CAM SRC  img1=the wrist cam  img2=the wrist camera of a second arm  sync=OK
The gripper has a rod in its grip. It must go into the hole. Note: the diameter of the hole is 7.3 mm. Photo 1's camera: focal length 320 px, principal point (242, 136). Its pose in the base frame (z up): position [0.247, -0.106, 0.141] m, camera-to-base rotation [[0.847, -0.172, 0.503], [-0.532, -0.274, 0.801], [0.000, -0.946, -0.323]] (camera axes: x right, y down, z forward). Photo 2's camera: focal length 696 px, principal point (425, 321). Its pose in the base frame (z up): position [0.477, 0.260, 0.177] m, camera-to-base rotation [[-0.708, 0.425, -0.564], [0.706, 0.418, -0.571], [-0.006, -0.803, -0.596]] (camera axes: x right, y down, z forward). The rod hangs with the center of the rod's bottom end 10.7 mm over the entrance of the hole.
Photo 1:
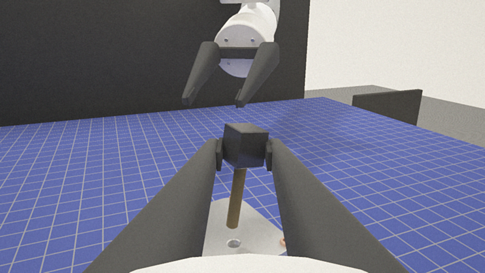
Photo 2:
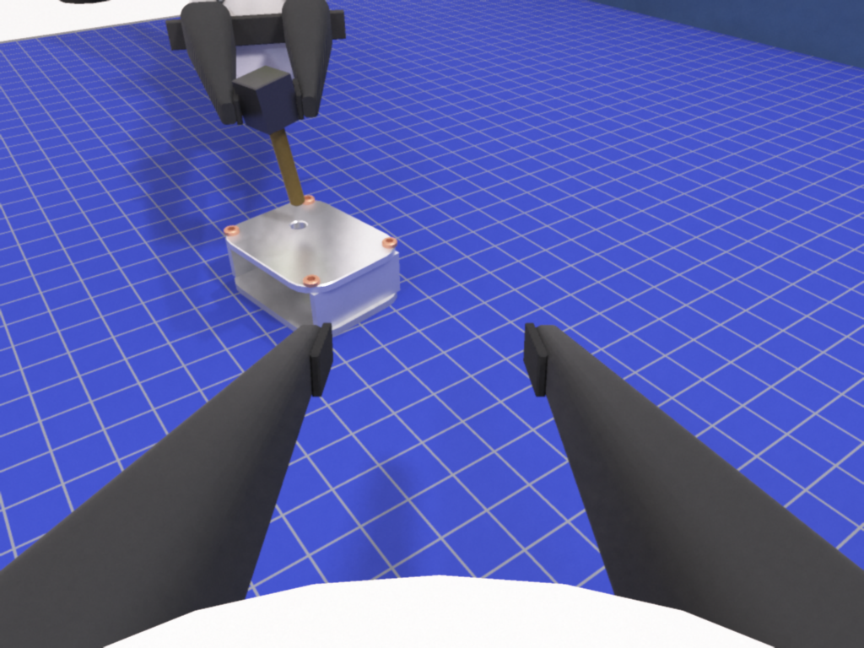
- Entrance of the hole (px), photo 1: (233, 243)
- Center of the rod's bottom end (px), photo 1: (231, 226)
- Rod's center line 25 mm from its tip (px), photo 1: (238, 185)
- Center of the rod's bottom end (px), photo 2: (298, 203)
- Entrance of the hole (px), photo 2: (298, 225)
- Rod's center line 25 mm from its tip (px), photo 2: (283, 152)
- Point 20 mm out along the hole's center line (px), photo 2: (293, 183)
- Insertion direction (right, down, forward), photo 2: [0.01, 0.80, 0.60]
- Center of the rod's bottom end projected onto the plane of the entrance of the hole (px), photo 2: (301, 224)
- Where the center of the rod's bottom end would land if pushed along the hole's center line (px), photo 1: (231, 243)

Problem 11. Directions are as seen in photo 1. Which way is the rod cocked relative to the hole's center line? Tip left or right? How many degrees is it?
8° left

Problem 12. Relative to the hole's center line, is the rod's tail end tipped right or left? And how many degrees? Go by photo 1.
8° right

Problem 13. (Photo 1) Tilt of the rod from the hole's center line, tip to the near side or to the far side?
Near side

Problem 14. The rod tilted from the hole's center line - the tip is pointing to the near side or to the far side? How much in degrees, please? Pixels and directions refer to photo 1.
3° to the near side

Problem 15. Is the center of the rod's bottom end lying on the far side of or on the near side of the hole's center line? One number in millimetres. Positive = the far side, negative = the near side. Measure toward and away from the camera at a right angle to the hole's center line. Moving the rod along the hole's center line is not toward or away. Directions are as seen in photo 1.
0.2

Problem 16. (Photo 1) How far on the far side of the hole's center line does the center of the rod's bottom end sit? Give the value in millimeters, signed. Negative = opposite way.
0.2
